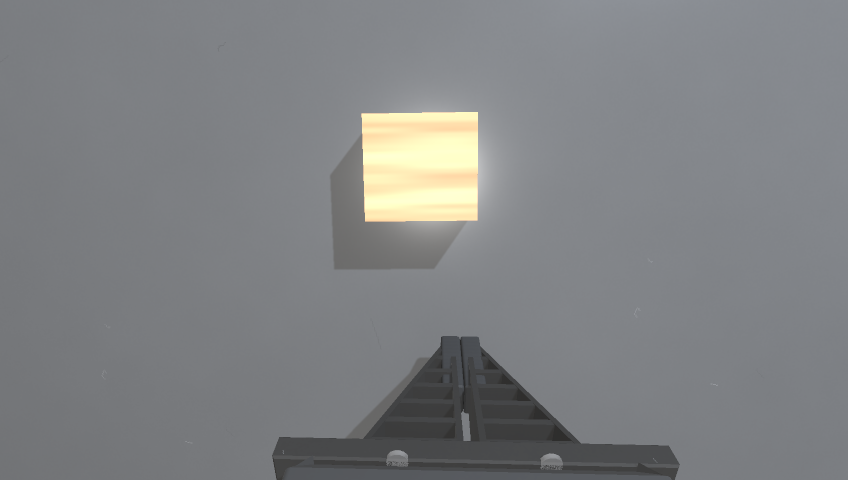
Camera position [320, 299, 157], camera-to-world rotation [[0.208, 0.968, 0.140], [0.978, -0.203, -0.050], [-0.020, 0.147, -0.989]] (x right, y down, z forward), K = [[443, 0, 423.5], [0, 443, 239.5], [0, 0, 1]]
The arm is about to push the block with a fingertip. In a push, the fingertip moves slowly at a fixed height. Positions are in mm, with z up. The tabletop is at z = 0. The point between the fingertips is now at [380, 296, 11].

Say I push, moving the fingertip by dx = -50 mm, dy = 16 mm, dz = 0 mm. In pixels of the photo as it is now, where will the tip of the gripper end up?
[476, 198]

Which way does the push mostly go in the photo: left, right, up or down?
up

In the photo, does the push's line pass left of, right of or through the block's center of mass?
Right of it

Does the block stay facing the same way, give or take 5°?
No.
